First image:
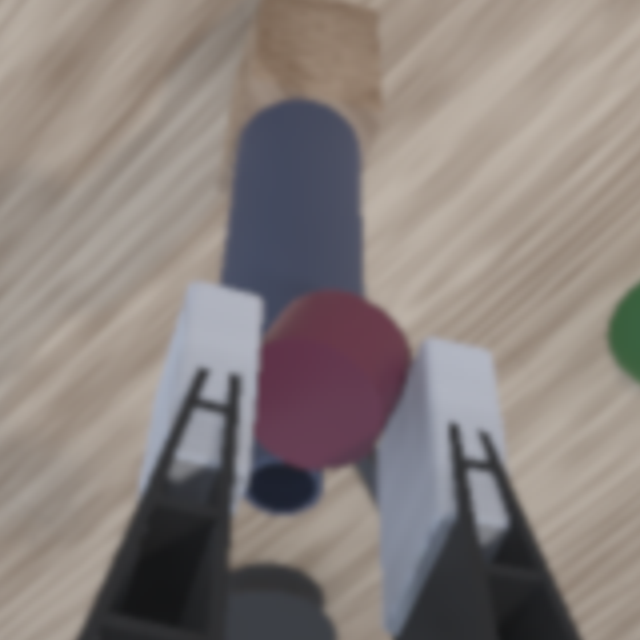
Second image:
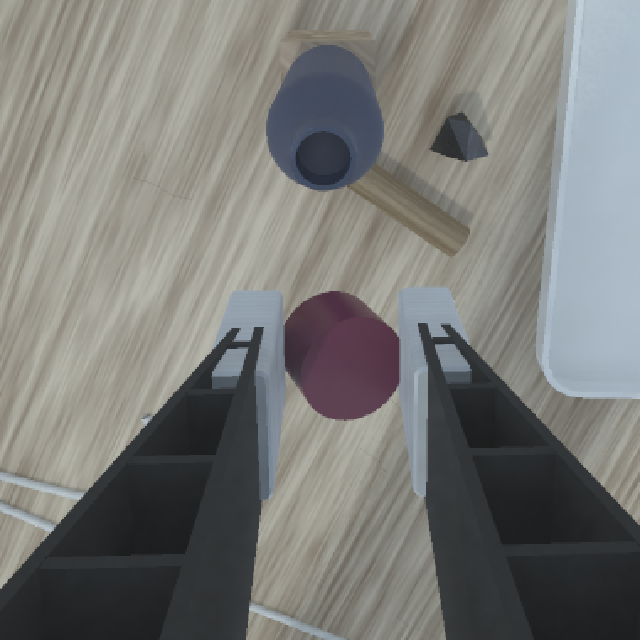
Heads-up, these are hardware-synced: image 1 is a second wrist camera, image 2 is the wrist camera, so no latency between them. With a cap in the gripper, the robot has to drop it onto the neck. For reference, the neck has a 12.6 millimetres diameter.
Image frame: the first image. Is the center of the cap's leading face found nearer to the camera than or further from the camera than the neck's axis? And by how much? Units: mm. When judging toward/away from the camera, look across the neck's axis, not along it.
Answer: Nearer, 31.7 mm
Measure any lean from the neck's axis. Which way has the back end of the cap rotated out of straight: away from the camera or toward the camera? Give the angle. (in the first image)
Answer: Toward the camera, 6°
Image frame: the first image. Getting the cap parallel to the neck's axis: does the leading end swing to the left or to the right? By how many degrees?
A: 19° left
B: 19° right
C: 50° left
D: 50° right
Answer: A
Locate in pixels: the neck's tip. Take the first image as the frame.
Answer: x=281, y=487
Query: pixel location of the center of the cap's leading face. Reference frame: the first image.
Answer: x=343, y=354
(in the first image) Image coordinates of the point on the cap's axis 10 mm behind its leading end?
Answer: x=317, y=392
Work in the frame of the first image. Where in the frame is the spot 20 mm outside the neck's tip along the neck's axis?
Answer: x=276, y=582
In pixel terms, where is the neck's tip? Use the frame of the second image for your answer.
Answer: x=323, y=158
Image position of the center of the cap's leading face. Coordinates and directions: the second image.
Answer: x=328, y=339
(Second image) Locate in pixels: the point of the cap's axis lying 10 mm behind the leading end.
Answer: x=347, y=361
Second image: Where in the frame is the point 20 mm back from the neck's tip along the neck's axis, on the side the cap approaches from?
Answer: x=321, y=183
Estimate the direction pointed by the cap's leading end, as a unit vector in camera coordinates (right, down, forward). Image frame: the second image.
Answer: [-0.37, -0.25, 0.89]
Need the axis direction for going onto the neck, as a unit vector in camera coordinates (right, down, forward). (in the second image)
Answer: [-0.04, -0.26, 0.96]
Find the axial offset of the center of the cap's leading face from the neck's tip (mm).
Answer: 8.6 mm
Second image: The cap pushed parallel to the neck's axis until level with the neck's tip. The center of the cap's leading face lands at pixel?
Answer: x=328, y=321
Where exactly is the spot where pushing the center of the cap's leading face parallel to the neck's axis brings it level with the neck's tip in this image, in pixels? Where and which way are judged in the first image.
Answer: x=343, y=317
